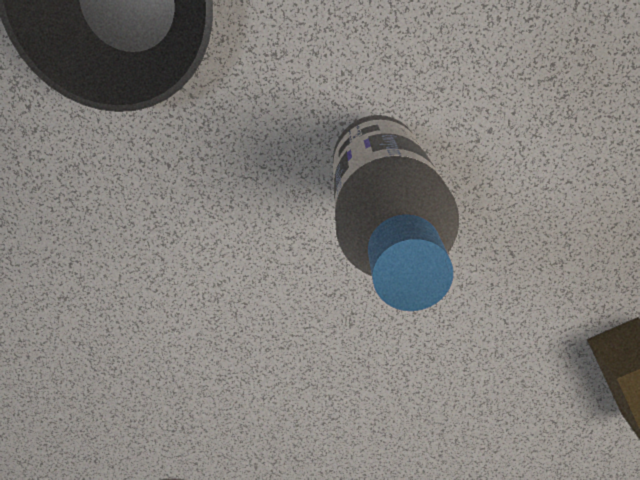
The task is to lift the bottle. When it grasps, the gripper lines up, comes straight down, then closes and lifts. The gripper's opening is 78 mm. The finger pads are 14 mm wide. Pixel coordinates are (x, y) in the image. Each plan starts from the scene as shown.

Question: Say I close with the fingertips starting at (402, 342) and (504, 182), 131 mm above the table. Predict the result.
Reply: It slips out as the fingers close.

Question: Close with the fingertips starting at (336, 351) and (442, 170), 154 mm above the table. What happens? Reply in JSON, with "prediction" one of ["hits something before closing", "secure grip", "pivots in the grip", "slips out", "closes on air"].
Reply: {"prediction": "secure grip"}

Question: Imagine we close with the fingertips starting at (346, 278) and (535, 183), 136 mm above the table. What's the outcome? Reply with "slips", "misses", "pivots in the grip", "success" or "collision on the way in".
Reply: success

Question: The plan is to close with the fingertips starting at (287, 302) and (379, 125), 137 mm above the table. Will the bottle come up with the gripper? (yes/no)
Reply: no

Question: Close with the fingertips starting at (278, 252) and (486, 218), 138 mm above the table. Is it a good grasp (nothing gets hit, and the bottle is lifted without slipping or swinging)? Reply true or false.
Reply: true

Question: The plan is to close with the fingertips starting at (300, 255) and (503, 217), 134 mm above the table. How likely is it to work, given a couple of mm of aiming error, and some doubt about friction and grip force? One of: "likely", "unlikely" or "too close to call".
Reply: likely

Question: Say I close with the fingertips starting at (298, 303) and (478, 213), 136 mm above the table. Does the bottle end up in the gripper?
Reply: Yes

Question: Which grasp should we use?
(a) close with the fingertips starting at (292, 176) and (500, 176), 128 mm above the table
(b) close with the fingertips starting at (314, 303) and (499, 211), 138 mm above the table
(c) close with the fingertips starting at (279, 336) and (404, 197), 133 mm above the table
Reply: (b)
